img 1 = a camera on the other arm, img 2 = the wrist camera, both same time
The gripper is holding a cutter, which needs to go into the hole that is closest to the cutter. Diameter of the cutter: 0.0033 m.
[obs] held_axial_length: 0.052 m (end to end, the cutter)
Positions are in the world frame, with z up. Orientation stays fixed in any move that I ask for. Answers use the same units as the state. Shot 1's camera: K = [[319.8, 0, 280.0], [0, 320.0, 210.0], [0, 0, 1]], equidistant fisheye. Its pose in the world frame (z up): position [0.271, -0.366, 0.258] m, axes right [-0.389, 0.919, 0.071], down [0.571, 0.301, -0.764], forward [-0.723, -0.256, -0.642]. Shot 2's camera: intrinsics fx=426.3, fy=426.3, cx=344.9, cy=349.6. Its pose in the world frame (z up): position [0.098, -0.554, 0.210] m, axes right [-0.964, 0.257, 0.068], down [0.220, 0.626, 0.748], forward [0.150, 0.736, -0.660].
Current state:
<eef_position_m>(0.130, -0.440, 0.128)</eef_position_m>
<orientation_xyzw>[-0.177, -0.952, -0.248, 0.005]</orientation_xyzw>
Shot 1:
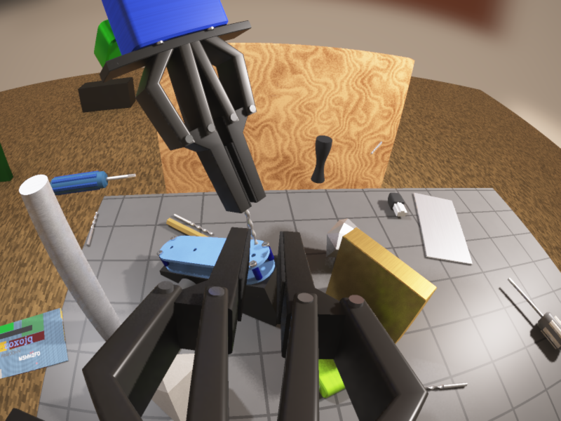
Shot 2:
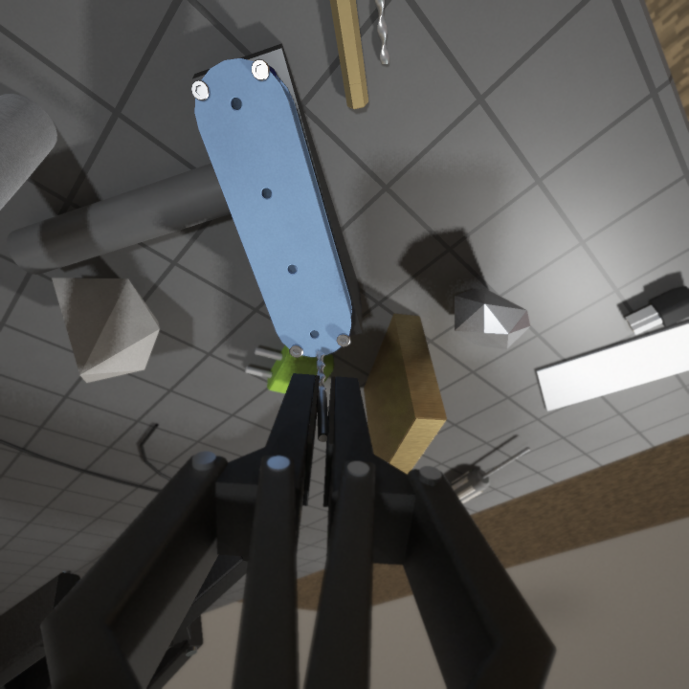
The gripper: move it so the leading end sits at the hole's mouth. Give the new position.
(0.132, -0.441, 0.118)
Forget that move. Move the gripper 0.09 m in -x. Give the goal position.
(0.040, -0.440, 0.128)
